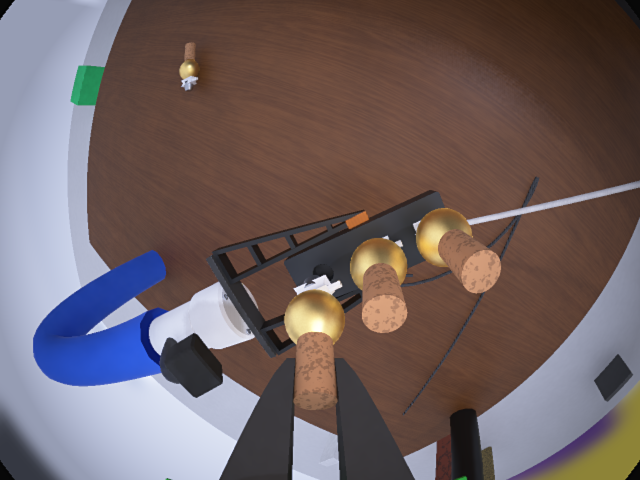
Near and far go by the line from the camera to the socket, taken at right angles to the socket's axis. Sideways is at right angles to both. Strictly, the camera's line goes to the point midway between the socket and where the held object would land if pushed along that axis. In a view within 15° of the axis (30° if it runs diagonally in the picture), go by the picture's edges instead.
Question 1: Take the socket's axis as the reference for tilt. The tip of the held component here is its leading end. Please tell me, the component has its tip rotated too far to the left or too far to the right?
Too far to the left.
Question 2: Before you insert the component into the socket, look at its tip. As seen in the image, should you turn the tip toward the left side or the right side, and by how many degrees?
The right side, 14 degrees
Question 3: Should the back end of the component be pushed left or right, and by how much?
Left, 14°
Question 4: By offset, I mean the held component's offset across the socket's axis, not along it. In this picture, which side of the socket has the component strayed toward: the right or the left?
It has strayed toward the left.
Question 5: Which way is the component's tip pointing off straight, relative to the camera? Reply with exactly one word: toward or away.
toward
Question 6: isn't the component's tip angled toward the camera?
yes
